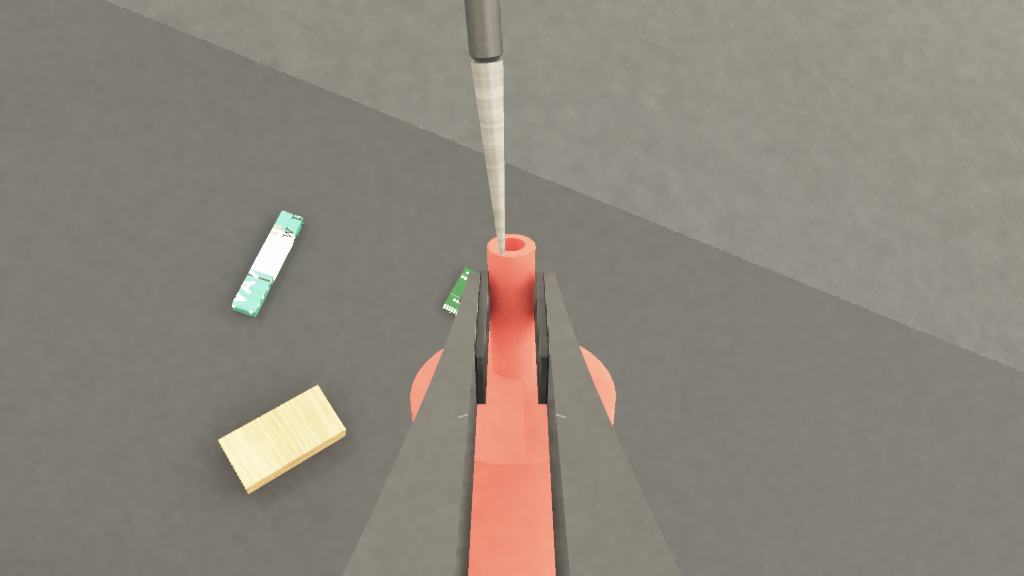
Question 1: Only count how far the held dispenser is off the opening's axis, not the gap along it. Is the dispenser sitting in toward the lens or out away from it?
in

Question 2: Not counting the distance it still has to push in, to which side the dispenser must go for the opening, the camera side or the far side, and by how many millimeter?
To the far side, 36 mm.

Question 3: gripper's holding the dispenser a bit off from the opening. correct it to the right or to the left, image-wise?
to the right

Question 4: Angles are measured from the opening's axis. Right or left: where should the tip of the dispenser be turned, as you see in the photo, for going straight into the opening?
left

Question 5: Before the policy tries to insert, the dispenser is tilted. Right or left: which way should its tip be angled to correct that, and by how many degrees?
Left, 3 degrees

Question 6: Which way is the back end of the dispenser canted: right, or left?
It's canted left.
